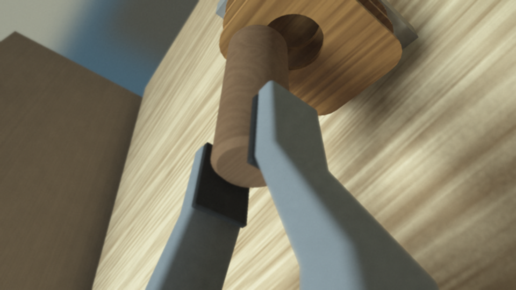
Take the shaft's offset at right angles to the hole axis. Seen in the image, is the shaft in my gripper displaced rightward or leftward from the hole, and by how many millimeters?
Leftward, 14.8 mm
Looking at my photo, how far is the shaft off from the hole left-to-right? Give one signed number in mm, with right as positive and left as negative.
-14.8 mm
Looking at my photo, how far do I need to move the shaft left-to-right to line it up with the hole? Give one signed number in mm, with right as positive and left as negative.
+14.8 mm
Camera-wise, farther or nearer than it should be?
Farther
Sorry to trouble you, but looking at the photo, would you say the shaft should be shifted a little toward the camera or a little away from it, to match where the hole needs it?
toward
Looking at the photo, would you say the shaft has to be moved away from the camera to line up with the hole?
No
